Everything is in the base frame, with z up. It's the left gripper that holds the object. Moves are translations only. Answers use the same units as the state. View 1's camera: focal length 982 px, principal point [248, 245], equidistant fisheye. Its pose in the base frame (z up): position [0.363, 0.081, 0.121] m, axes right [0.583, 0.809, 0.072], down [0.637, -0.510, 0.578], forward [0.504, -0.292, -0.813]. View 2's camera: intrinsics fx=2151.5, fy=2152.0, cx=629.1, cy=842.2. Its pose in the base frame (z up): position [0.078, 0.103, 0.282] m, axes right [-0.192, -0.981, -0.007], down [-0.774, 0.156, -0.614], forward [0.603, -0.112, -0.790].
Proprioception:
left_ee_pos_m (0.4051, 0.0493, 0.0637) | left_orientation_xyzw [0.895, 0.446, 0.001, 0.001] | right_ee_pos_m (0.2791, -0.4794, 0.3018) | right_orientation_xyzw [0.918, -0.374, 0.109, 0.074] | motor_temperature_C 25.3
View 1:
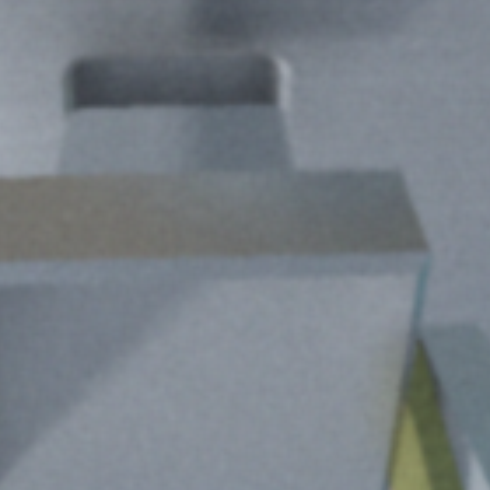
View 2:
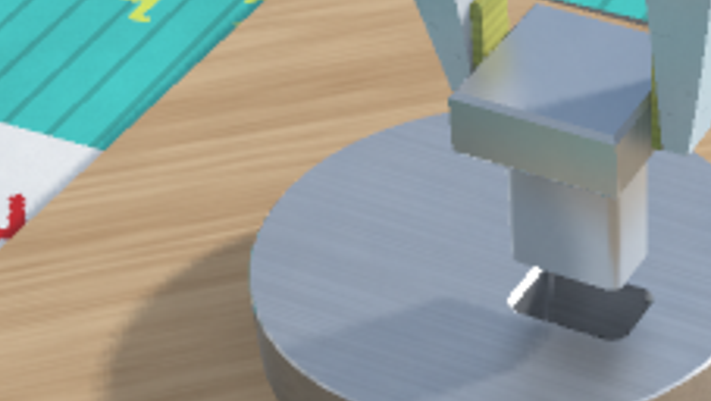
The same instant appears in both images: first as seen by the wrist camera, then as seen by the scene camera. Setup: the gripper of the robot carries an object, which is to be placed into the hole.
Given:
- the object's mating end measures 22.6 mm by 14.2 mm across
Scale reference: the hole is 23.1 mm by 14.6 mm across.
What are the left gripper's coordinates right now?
(0.4051, 0.0493, 0.0637)
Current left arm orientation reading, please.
[0.895, 0.446, 0.001, 0.001]
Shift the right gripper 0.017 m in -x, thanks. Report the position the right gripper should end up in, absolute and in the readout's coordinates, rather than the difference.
(0.2621, -0.4794, 0.3018)
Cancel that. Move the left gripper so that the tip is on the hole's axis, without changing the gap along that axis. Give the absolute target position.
(0.4051, 0.0493, 0.0637)
